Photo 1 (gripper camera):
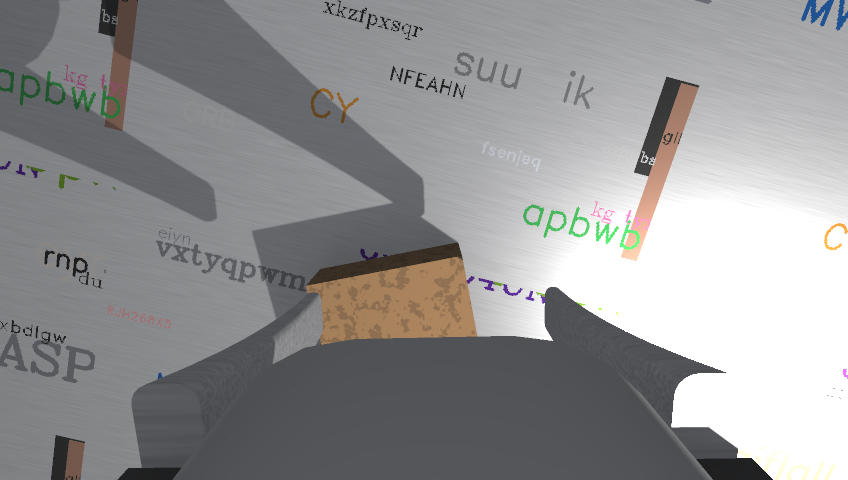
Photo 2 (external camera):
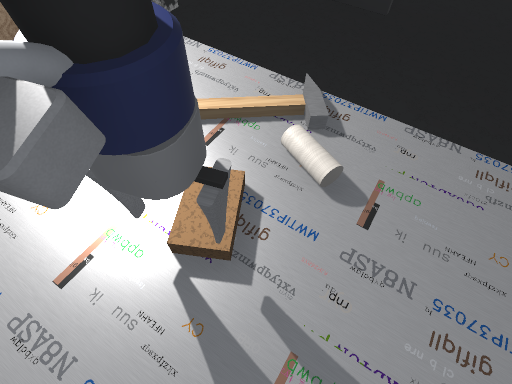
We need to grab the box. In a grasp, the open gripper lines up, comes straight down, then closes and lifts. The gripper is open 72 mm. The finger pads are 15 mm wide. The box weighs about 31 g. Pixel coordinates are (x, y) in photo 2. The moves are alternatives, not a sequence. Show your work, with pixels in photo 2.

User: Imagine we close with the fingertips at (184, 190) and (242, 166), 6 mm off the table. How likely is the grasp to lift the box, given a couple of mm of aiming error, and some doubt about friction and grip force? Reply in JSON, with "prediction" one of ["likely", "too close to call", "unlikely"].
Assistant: Way in: clear.
The fingers overlap it by 17 mm from their tips.
They meet a corner or a slope.
That's too steep for friction to hold.
Answer: {"prediction": "unlikely"}

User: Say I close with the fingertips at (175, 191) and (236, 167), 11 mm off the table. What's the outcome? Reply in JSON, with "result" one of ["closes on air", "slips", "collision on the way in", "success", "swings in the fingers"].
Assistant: Way in: clear.
The fingers overlap it by 12 mm from their tips.
They meet a corner or a slope.
That's too steep for friction to hold.
Answer: {"result": "slips"}

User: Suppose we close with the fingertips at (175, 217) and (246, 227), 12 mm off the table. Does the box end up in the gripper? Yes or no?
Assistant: Way in: clear.
The fingers overlap it by 12 mm from their tips.
Width at the pads: 57 mm
Once gripped, the pads press on it head-on.
Weight: about 31 g
Center of mass: (210, 210), 14 mm horizontally from the middle of where it's gripped
The pads can hold that.
Answer: Yes
